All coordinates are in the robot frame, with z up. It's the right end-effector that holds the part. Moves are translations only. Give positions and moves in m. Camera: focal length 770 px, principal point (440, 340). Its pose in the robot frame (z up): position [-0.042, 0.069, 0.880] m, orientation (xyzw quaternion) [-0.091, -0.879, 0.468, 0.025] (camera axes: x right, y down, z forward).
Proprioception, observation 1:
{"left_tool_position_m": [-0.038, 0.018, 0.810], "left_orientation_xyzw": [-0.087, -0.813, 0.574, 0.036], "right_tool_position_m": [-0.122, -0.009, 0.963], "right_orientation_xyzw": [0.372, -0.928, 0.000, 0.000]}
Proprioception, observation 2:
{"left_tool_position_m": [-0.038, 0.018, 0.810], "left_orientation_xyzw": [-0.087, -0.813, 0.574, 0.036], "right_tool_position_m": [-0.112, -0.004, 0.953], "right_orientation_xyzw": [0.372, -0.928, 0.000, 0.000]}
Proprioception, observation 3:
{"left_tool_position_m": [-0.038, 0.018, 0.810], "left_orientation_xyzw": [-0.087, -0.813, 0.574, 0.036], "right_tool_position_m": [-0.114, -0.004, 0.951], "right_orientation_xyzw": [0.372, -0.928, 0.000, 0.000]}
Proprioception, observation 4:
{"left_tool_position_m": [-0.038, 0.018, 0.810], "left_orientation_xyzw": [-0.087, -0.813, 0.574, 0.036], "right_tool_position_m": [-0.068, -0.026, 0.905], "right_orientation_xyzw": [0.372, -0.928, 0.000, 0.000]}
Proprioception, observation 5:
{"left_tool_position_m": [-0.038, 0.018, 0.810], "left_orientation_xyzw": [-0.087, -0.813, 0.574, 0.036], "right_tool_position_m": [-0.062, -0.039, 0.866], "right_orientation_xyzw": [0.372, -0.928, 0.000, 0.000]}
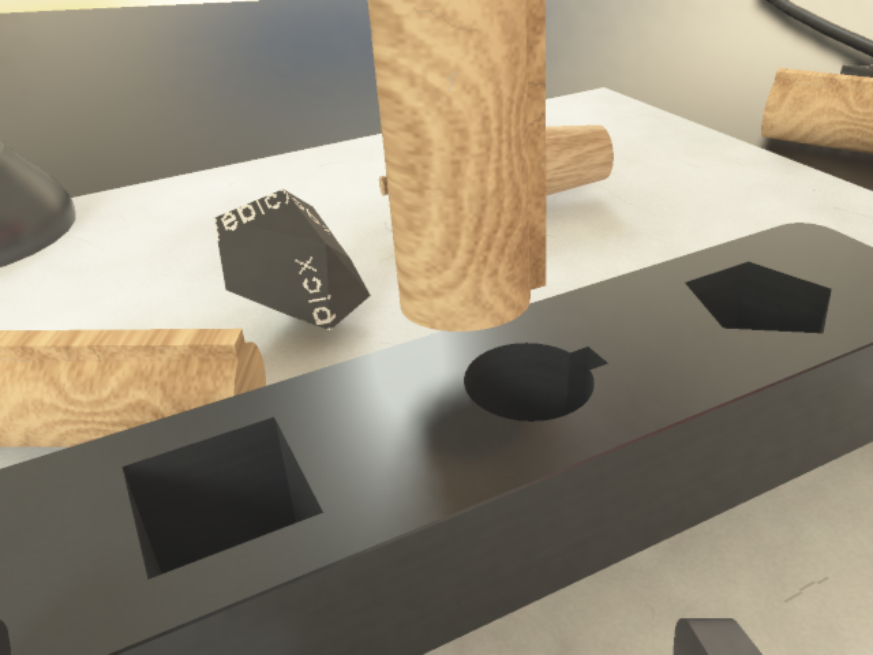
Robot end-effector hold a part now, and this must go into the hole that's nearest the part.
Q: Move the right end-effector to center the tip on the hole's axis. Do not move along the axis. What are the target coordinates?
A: [-0.071, -0.032, 0.866]
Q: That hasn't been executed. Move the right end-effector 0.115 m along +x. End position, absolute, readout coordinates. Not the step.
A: [0.053, -0.039, 0.866]
